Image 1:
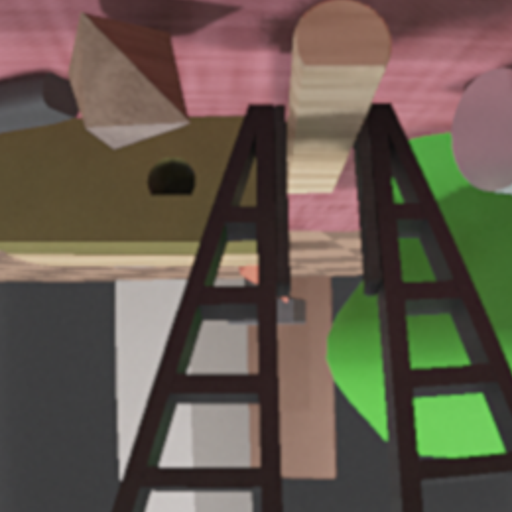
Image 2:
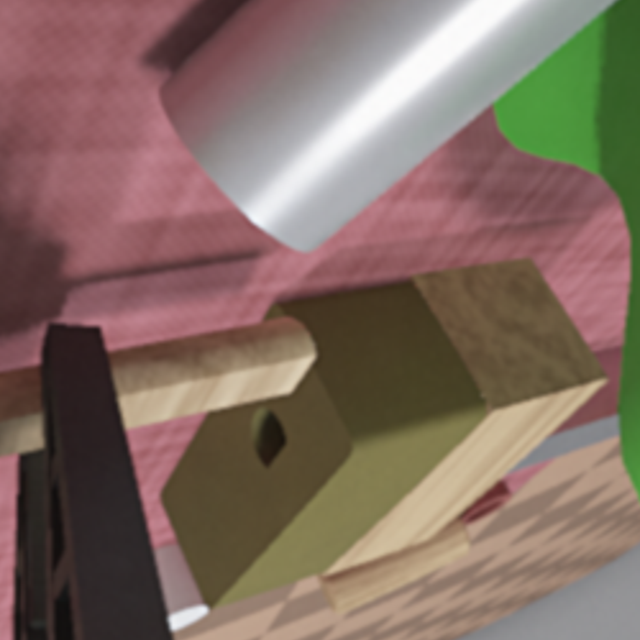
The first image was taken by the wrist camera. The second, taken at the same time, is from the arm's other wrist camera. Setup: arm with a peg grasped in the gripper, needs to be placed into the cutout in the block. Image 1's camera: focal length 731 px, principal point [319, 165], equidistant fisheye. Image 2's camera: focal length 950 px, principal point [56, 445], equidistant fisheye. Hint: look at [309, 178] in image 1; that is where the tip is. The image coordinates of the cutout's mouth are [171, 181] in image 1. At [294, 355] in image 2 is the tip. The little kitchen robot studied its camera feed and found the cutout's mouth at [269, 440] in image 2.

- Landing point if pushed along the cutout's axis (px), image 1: [307, 186]
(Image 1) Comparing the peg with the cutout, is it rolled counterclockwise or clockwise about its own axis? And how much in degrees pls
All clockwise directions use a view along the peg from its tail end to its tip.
0°
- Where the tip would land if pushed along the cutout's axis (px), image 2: [348, 344]
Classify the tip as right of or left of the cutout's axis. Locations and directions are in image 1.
Right
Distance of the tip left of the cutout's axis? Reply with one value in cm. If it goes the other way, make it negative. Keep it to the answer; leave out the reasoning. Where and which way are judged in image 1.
-3.35
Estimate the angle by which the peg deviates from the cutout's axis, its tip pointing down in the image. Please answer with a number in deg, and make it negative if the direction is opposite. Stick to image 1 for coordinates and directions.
0
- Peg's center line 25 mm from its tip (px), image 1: [315, 152]
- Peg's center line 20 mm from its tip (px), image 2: [182, 378]
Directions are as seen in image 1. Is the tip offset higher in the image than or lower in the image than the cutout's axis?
Lower
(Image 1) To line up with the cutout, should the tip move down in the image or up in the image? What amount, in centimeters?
Up, 0.08 cm
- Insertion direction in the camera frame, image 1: [-0.06, 0.22, 0.97]
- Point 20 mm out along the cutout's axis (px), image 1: [159, 163]
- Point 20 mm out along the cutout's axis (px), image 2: [176, 463]
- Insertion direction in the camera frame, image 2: [0.93, -0.21, 0.32]
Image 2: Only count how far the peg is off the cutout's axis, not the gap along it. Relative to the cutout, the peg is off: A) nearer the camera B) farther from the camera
A
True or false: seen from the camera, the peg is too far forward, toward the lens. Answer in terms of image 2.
True
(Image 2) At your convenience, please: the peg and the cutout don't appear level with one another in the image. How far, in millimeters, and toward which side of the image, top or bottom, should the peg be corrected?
Toward the bottom, 12.9 mm
